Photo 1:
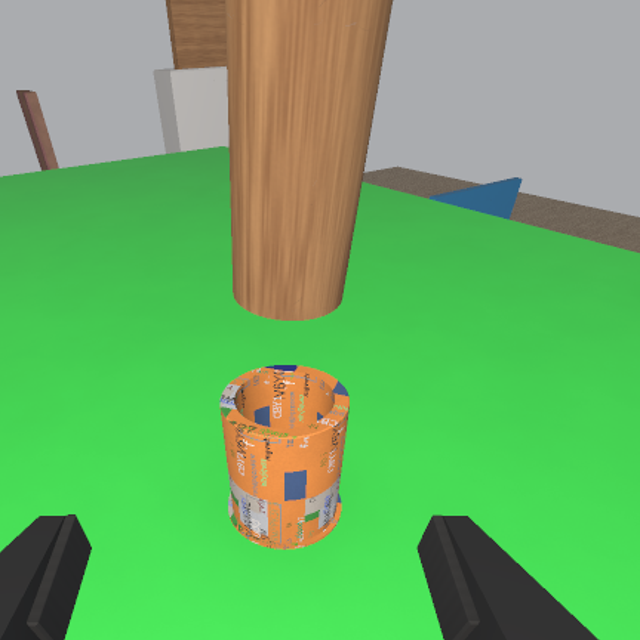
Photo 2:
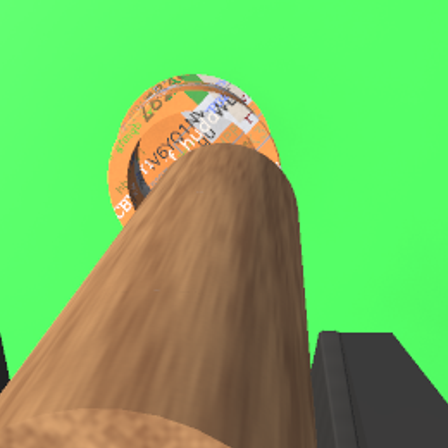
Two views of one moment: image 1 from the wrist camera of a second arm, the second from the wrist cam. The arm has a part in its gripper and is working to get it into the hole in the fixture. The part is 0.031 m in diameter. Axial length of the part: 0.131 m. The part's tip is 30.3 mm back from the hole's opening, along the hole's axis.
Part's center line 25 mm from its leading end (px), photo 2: (215, 246)
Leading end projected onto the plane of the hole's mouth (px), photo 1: (287, 385)
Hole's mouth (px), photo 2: (194, 179)
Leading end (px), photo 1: (287, 292)
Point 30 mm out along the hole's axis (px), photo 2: (195, 200)
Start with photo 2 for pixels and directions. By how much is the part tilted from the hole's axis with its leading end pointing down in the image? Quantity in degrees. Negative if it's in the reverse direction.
-2
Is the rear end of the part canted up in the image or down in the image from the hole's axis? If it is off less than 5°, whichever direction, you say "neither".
neither
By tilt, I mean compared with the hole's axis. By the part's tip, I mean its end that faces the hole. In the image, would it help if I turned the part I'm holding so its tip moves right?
No
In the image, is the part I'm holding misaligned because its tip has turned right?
Yes
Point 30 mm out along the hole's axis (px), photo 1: (284, 303)
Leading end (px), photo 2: (223, 217)
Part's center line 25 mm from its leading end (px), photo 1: (294, 189)
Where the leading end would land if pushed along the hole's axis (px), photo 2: (219, 194)
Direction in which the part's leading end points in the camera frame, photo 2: [0.11, -0.29, 0.95]
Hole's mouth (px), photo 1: (284, 397)
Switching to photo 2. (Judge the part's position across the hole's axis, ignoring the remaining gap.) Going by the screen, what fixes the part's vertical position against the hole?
Bring it higher
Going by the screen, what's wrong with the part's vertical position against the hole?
It's low
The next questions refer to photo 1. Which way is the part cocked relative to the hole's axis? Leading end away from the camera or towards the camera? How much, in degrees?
4° away
